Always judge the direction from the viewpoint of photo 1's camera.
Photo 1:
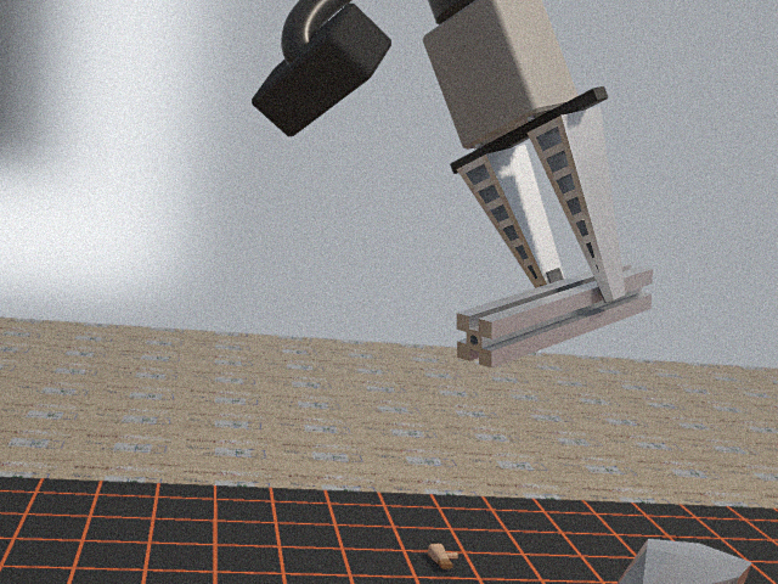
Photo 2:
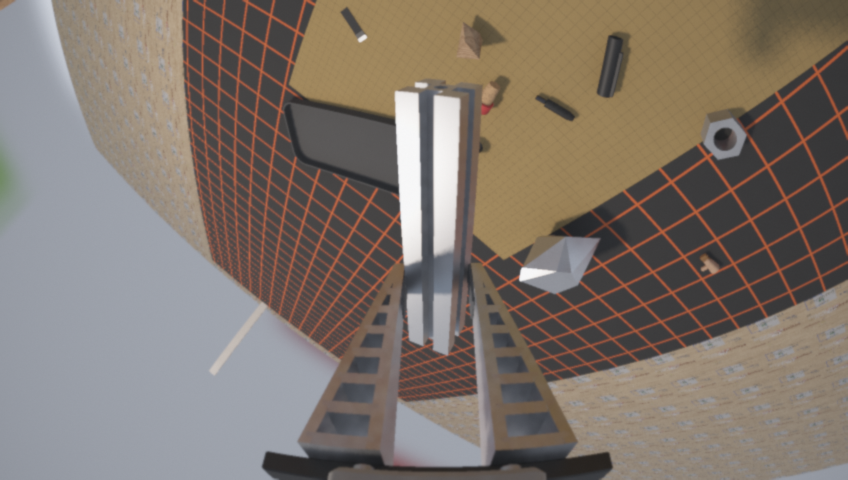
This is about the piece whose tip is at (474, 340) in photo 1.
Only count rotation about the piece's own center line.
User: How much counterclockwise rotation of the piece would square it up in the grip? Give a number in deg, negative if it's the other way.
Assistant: 25

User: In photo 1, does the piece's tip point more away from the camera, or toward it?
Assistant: Toward
